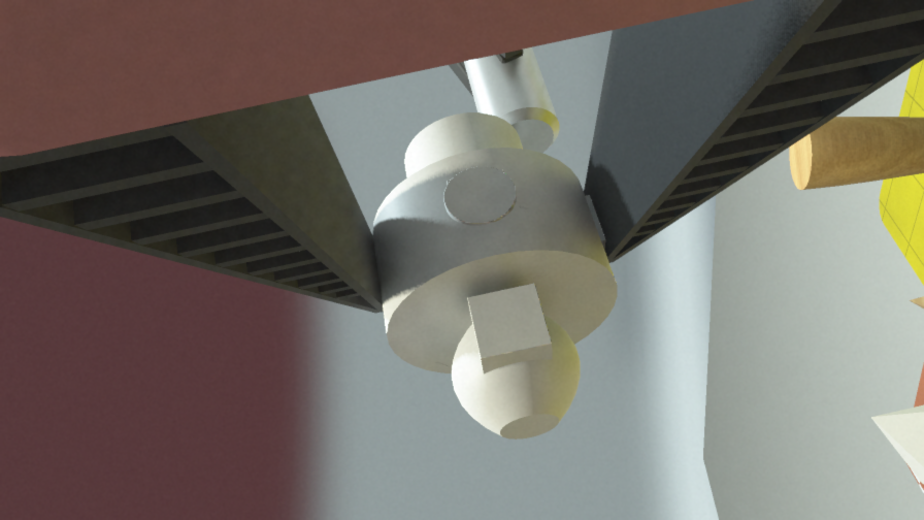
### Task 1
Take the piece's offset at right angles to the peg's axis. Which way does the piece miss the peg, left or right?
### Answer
left
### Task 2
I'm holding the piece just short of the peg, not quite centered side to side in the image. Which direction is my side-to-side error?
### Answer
Leftward.
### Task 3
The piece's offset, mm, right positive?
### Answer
-15.3 mm
